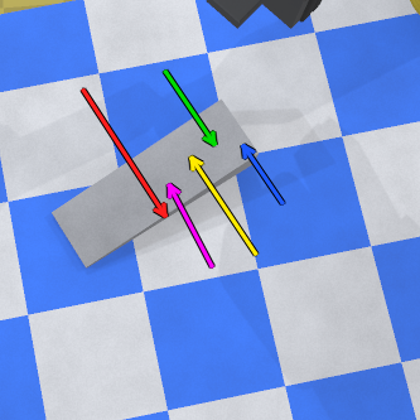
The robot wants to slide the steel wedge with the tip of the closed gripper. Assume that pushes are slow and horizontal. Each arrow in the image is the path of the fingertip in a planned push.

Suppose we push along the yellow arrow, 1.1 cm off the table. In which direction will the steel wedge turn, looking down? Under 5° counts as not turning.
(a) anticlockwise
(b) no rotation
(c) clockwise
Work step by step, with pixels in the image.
The push goes from [255, 253] to [191, 157].
In the image, it goes mostly up.
The center of mass is at [174, 172].
The push's line passes right of the center of mass.
Pushing up, right of the center of mass, turns it counterclockwise.
Answer: a
